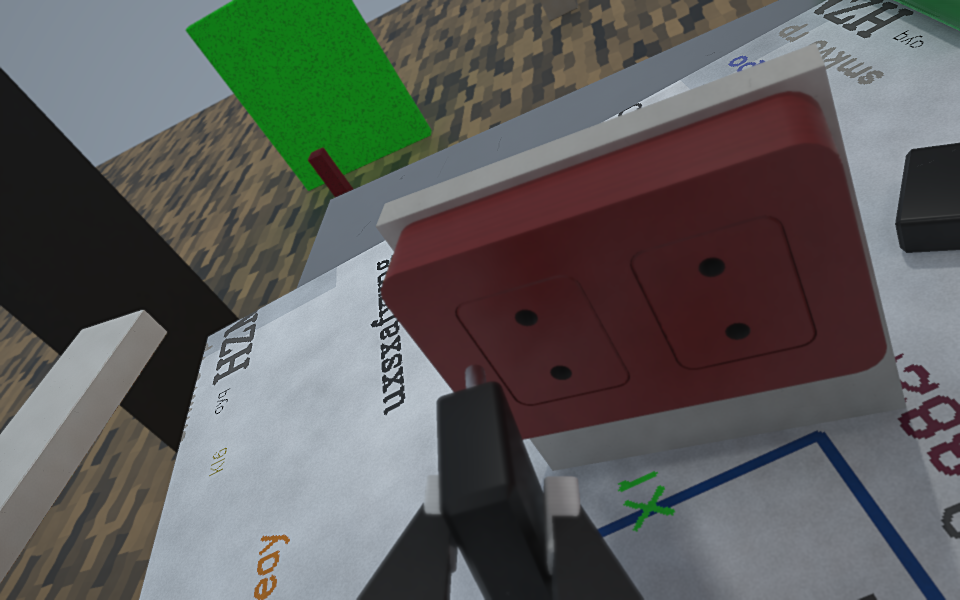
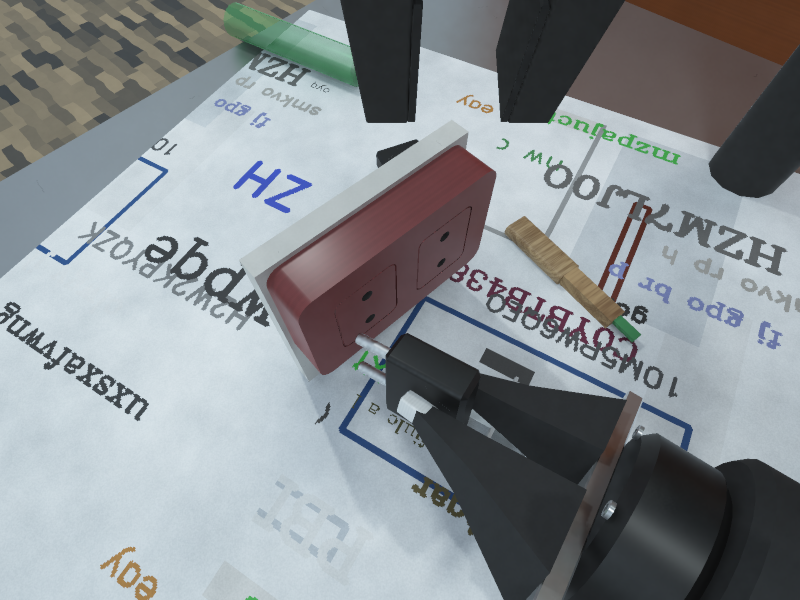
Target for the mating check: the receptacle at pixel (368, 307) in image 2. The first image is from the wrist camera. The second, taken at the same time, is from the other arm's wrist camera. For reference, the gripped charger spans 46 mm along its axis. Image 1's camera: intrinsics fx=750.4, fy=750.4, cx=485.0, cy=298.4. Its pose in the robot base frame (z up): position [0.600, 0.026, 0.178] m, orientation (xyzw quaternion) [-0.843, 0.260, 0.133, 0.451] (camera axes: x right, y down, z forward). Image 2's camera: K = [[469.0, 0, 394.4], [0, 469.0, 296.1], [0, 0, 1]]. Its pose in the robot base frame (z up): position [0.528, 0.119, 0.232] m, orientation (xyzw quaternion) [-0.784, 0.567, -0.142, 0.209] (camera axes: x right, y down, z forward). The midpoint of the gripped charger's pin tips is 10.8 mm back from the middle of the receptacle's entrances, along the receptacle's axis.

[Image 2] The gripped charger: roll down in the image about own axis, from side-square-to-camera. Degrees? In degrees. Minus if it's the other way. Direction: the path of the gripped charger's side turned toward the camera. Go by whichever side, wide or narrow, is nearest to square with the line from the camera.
-27

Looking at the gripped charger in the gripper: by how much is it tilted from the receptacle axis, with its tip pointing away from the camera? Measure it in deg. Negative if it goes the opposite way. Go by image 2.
1

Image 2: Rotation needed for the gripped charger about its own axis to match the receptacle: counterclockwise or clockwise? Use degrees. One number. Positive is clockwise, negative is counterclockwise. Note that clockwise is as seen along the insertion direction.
-10

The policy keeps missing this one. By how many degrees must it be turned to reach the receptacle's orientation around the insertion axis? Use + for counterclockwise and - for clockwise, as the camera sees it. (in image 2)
10°

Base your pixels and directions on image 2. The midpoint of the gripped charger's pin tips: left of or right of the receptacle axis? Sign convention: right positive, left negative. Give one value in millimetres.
-14.5

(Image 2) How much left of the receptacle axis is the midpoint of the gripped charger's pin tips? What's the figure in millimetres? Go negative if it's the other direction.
14.5

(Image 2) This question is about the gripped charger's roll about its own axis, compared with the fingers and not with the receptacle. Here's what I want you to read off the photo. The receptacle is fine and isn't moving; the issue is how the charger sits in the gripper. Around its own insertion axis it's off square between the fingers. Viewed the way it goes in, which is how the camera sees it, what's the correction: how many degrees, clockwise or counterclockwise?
17 degrees clockwise
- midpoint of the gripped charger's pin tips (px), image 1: [487, 402]
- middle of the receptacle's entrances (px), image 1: [544, 346]
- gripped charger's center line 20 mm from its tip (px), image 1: [495, 465]
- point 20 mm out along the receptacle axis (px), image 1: [536, 415]
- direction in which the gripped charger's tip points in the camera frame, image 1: [-0.07, -0.52, 0.85]
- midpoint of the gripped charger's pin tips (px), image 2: [358, 351]
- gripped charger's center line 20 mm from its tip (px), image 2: [403, 376]
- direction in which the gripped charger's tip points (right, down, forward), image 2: [-0.84, -0.41, 0.34]
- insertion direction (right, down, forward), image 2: [-0.66, -0.65, 0.37]
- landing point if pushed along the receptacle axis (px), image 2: [341, 332]
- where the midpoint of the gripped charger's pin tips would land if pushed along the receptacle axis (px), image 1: [494, 367]

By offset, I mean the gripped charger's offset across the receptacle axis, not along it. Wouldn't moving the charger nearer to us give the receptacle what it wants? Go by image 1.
Yes

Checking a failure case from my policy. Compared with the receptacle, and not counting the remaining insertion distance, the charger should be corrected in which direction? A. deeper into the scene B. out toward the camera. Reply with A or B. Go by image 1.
B
